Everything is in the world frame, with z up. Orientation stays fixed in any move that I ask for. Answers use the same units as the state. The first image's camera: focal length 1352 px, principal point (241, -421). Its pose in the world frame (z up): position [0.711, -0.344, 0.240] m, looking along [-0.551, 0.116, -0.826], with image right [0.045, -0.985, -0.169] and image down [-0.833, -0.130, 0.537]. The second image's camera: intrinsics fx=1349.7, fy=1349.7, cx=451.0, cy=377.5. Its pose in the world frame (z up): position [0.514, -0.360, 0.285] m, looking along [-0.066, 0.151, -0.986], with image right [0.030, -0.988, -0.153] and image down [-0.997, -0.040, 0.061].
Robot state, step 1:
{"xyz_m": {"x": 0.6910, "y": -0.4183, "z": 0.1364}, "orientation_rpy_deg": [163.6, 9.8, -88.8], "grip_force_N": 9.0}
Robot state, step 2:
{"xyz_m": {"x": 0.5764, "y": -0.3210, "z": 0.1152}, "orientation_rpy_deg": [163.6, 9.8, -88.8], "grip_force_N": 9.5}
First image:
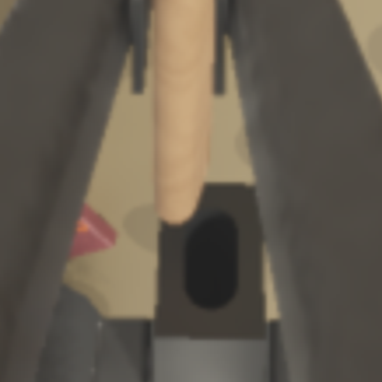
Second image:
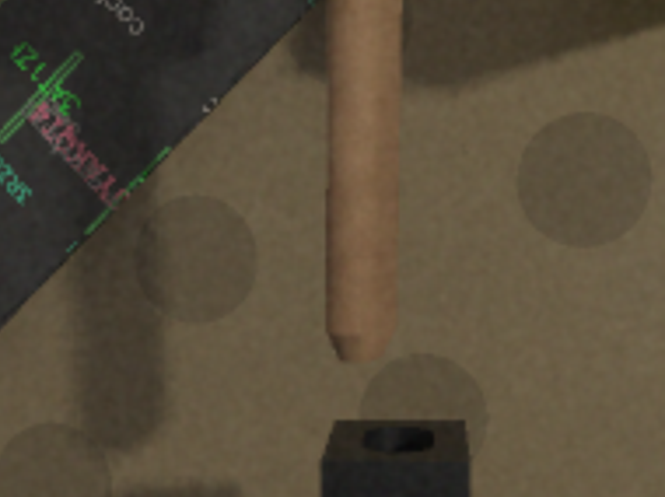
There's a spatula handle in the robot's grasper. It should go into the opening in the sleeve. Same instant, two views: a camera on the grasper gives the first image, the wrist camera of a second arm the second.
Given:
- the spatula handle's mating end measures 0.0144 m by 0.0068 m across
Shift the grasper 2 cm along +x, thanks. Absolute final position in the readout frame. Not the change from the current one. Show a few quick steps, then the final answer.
Now at {"x": 0.5764, "y": -0.3210, "z": 0.1152}
Move by {"x": 0.0200, "y": 0.0000, "z": 0.0000}
x: 0.5764 + 0.0200 = 0.5964
y: -0.3210 + 0.0000 = -0.3210
z: 0.1152 + 0.0000 = 0.1152
Final answer: {"x": 0.5964, "y": -0.3210, "z": 0.1152}
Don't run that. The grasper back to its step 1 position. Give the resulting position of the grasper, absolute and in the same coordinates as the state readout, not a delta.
{"x": 0.6910, "y": -0.4183, "z": 0.1364}
